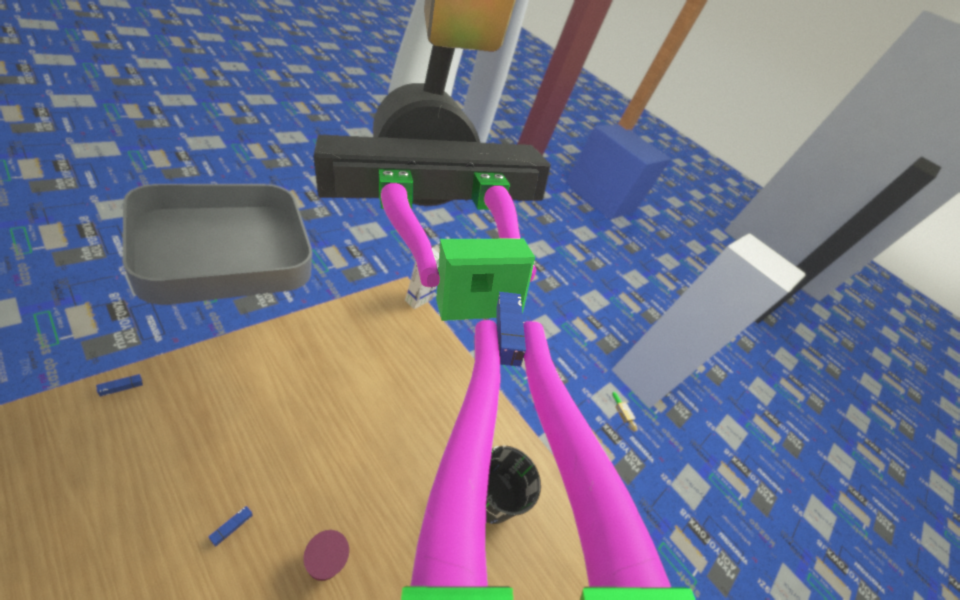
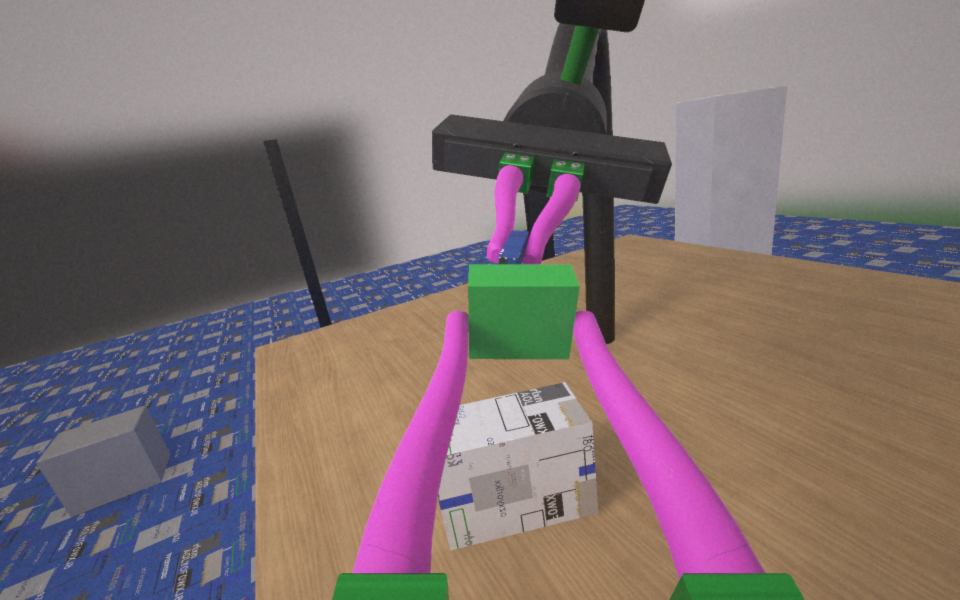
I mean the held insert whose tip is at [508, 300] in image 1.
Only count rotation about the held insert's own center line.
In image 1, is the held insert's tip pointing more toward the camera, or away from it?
Away
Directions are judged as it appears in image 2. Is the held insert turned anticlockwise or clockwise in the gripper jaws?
Anticlockwise
